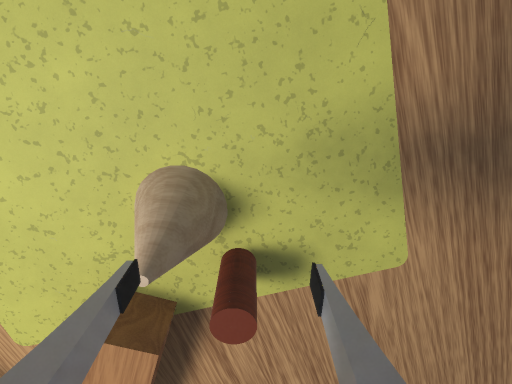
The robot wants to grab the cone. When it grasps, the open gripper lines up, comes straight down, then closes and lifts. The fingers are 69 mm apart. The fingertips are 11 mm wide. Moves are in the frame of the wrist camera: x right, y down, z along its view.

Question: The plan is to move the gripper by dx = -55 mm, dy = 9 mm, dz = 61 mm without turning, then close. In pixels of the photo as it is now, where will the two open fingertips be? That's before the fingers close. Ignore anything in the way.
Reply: (89, 258) and (202, 260)

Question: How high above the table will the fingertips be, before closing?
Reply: 66 mm

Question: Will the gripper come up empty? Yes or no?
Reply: No
